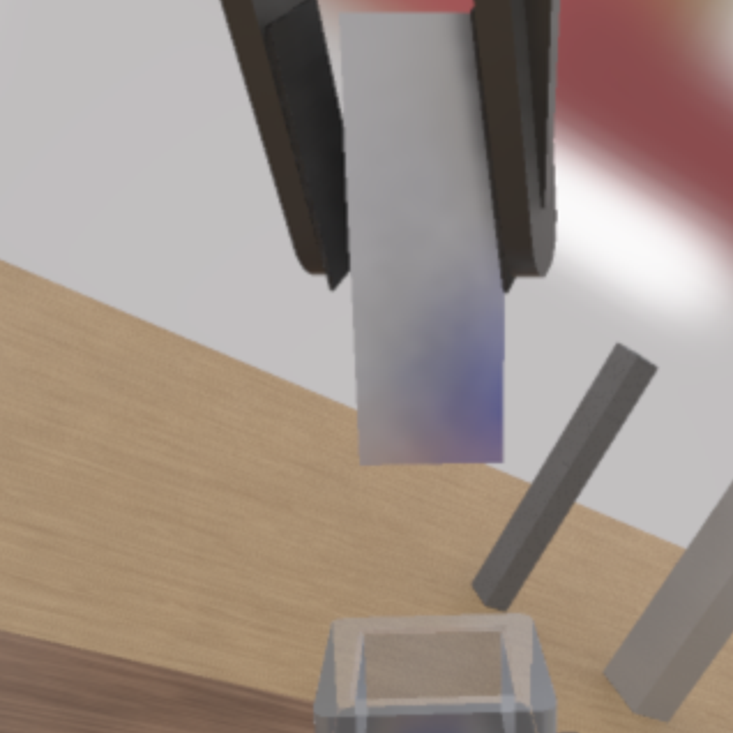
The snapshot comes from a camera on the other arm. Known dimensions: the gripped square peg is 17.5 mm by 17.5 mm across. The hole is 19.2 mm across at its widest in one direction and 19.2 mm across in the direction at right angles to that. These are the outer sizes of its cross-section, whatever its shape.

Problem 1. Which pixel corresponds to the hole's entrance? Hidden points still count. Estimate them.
(434, 659)

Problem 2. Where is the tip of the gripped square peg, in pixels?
(430, 447)

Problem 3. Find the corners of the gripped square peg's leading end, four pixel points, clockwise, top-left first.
(366, 434), (492, 432), (503, 462), (359, 465)

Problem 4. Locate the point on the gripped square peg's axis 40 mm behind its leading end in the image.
(424, 110)

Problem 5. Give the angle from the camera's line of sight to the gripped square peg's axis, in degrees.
77°

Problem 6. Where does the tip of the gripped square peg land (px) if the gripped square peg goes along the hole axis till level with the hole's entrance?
(434, 628)

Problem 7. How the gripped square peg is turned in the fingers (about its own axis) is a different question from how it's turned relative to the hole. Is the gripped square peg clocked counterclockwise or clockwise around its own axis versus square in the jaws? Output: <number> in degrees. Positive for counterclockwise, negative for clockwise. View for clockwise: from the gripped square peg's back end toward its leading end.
21

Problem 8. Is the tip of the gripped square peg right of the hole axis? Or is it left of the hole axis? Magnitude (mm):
Right, 0.1 mm

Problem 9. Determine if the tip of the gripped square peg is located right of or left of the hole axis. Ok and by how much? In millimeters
Right, 0.1 mm

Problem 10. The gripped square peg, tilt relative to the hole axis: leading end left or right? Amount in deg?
0°

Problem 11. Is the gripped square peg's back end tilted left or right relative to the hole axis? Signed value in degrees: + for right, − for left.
0

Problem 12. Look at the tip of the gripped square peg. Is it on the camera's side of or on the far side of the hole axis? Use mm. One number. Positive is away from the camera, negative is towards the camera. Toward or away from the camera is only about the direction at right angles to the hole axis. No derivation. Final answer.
9.7

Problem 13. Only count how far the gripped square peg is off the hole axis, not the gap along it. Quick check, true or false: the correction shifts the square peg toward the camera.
True

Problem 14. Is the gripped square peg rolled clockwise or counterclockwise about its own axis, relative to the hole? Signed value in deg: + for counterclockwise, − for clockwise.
0

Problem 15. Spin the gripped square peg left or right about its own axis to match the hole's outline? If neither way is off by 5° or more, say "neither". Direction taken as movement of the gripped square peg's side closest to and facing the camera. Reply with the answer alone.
neither
